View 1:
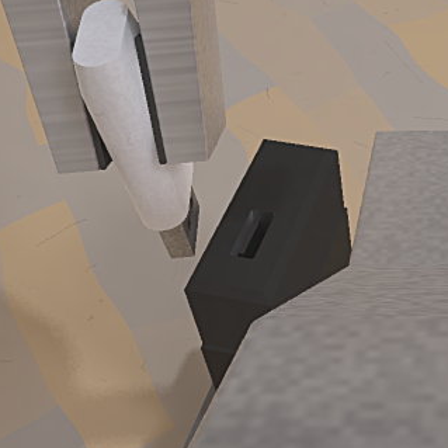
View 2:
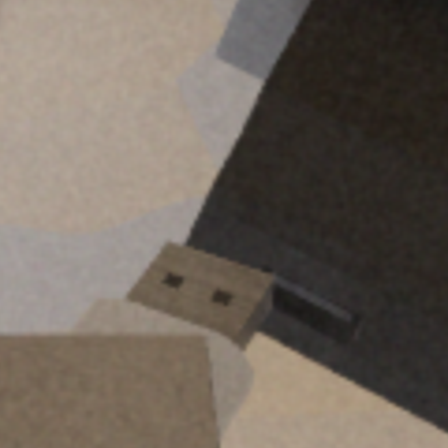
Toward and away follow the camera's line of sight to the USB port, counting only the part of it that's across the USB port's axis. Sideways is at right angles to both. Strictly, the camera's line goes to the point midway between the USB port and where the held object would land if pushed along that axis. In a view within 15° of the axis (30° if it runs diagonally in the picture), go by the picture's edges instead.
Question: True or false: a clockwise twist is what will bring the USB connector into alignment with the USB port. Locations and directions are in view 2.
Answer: True
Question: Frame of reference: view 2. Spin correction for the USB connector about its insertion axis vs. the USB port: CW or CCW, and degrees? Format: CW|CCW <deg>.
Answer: CW 17.7
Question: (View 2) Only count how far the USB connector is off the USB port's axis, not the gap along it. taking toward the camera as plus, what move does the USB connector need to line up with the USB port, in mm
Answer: -8.4 mm
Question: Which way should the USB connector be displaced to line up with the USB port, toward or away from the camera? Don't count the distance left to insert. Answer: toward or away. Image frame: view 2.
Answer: away
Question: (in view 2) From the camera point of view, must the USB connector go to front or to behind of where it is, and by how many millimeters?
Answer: To behind, 8.4 mm
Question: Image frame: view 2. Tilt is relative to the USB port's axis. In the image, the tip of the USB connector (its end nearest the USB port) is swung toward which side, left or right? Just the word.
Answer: right
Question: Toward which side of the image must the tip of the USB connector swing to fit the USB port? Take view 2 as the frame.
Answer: Left
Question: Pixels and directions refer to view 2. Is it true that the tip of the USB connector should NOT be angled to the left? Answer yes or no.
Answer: no
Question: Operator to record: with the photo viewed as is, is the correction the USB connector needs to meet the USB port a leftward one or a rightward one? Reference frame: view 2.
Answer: Rightward
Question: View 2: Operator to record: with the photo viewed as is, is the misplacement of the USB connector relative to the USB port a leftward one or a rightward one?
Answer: Leftward
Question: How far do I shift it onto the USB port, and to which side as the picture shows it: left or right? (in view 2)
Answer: 9.7 mm to the right
